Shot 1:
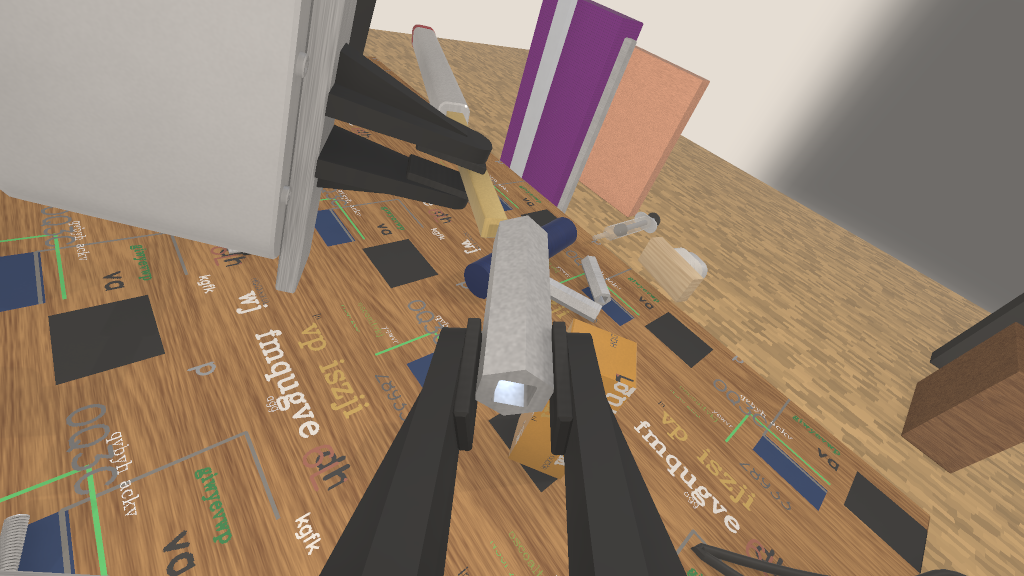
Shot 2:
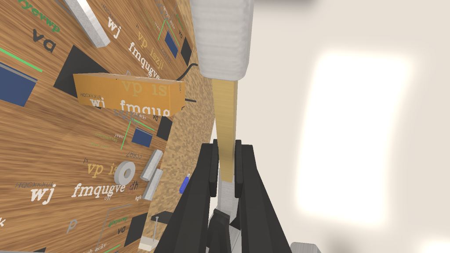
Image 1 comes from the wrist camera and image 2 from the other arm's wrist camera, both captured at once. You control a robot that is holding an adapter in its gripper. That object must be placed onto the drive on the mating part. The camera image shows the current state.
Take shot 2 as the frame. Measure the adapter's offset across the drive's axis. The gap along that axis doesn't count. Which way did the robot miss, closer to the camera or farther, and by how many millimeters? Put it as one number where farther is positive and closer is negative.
+5.8 mm

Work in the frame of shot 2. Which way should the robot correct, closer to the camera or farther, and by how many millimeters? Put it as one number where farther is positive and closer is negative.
-5.8 mm

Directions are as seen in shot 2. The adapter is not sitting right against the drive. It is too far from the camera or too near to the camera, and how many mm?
Too far from the camera, by 5.8 mm.

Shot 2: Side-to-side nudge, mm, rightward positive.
-1.7 mm

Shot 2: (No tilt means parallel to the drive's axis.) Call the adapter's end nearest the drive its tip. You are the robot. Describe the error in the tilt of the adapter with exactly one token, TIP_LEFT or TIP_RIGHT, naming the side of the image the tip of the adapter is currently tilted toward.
TIP_RIGHT

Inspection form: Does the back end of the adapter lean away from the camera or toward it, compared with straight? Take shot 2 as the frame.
The back end leans 17° toward the camera.
